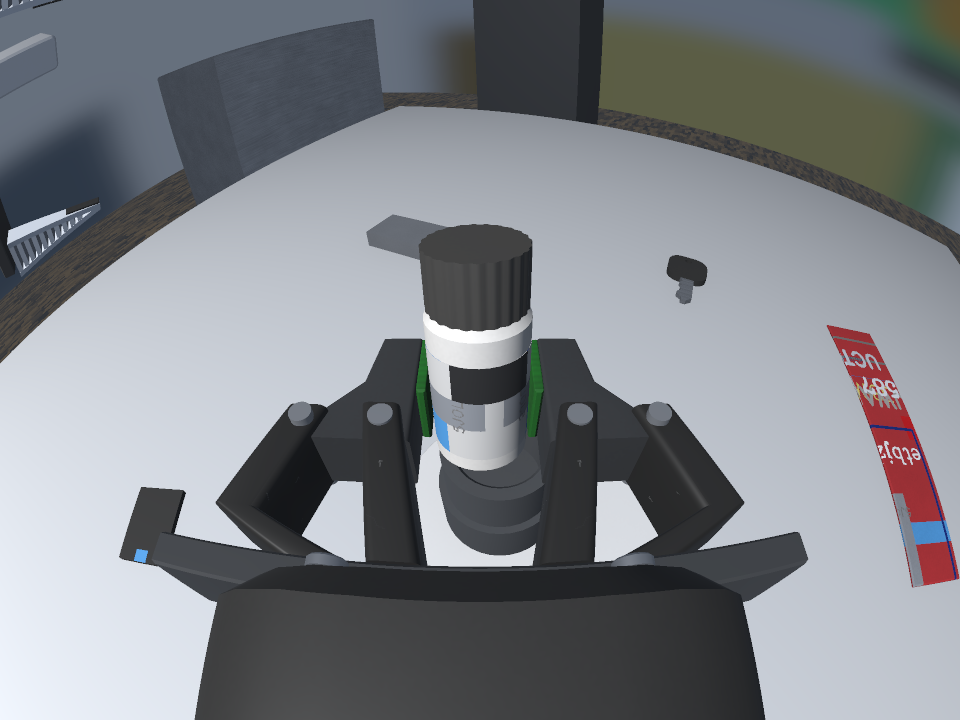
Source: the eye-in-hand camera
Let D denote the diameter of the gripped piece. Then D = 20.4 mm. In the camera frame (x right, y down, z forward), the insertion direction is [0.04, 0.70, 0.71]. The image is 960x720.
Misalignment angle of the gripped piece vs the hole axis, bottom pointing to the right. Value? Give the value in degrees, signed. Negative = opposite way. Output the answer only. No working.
-1

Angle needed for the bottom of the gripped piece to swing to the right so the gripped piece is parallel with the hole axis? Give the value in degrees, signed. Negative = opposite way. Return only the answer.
1

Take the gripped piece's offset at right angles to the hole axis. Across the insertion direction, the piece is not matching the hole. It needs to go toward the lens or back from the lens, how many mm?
Back from the lens, 4.1 mm.

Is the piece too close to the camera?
Yes.

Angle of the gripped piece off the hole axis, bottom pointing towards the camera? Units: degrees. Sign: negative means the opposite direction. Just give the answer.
9

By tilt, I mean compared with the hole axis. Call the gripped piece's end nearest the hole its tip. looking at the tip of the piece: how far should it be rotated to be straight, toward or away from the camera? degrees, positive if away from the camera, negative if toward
+9°

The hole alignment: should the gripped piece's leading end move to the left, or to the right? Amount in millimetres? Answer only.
4.4 mm right

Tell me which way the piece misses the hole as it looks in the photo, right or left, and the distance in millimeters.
Left, 4.4 millimeters
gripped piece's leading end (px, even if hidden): [481, 442]
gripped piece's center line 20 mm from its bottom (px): [479, 374]
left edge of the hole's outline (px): [455, 447]
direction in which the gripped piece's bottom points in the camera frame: [0.02, 0.81, 0.59]
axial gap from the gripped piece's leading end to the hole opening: 8.1 mm
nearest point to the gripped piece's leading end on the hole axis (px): [499, 427]
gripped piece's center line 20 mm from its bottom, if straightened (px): [478, 386]
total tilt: 9°
